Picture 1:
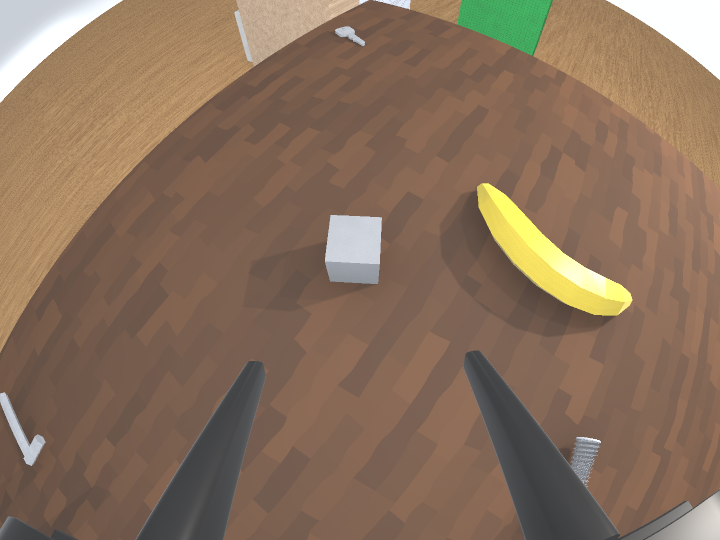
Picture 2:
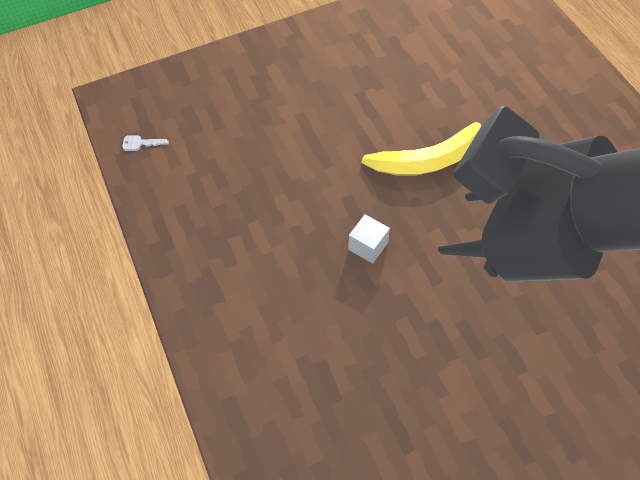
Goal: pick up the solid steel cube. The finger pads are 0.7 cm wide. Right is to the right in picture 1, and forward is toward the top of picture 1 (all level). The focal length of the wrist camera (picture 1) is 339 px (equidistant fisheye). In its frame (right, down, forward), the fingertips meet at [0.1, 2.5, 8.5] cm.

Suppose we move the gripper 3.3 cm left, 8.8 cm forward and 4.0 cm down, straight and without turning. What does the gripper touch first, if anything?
Nothing
